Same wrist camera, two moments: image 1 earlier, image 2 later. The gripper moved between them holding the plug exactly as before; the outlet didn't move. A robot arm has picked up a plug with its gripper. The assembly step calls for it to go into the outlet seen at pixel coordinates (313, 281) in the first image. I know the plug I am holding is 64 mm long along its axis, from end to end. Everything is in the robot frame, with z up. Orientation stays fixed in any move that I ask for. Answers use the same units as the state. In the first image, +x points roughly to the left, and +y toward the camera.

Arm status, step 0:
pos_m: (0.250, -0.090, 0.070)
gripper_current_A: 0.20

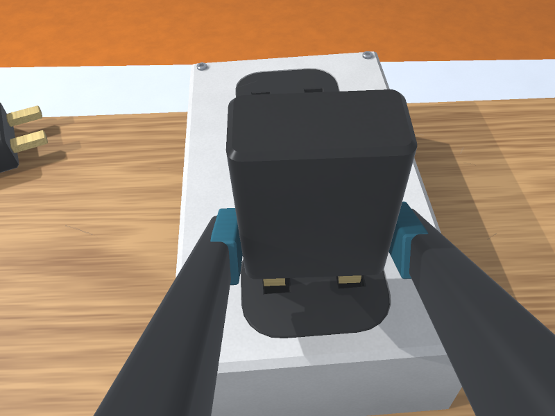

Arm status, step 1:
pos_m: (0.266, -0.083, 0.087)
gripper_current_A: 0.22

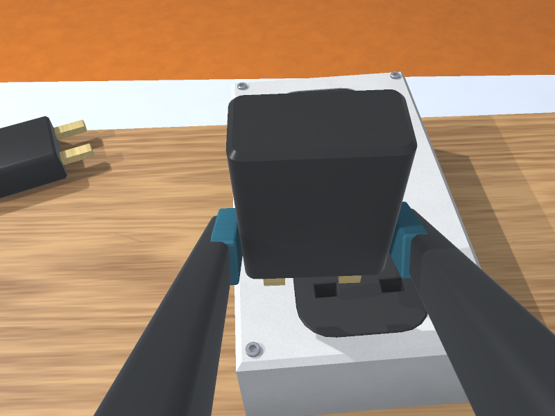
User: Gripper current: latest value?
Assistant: 0.22 A

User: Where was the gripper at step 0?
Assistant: (0.250, -0.090, 0.070)
